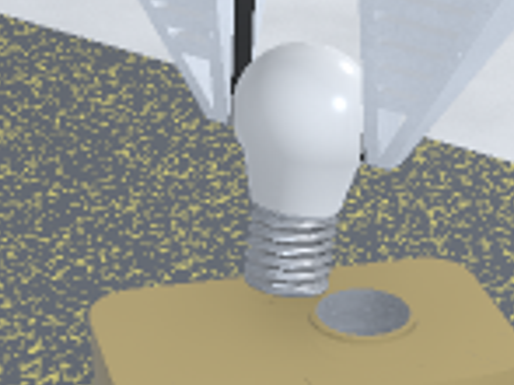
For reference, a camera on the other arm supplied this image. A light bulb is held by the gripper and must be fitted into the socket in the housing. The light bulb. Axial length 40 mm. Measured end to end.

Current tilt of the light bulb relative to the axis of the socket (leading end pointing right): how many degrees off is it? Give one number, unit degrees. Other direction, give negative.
-6
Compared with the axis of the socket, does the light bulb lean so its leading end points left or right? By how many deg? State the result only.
Left, 6°
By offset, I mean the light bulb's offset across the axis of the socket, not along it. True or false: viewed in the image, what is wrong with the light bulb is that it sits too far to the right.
False
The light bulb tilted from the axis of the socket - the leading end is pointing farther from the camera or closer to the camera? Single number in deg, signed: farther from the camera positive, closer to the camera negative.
-10
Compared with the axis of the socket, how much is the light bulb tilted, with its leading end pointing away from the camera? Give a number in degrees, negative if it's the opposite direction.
-10
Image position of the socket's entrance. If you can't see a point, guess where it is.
(363, 311)
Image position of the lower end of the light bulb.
(285, 283)
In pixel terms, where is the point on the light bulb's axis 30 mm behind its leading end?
(307, 106)
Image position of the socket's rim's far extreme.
(363, 288)
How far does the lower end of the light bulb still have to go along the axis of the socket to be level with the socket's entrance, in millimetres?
3.8 mm
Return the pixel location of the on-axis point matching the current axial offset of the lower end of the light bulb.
(364, 291)
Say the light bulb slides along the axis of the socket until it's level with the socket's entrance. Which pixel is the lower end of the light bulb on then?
(285, 303)
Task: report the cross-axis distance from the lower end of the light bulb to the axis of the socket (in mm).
12.7 mm
